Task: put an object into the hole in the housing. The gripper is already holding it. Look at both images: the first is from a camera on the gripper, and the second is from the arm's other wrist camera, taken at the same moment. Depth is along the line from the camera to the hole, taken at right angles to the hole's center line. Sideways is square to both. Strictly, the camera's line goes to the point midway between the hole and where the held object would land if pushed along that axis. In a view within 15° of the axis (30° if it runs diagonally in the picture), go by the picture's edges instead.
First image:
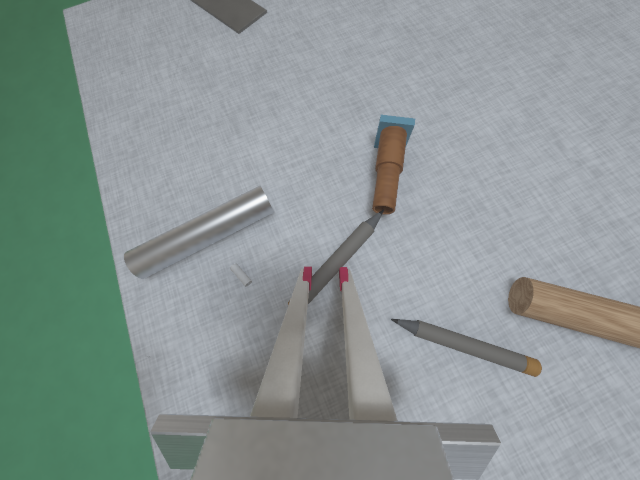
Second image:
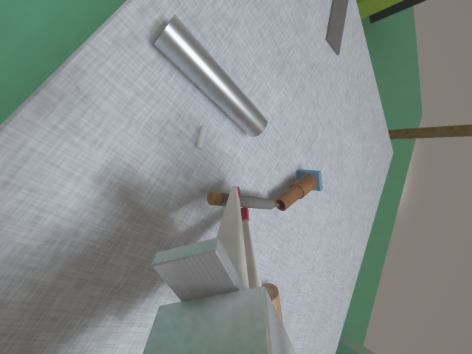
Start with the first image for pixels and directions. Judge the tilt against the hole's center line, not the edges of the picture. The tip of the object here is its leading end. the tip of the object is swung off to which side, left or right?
right

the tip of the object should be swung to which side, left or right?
left

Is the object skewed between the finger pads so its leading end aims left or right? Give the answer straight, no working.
right
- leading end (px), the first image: (383,210)
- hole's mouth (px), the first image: (383,210)
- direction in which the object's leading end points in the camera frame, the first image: [0.68, -0.71, 0.17]
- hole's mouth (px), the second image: (279,204)
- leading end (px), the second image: (280,205)
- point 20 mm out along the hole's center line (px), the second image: (268,214)
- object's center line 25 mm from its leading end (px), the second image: (265,203)
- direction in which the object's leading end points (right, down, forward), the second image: [0.75, 0.15, 0.64]
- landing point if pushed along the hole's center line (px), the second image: (280,205)
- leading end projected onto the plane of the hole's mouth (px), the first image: (383,209)
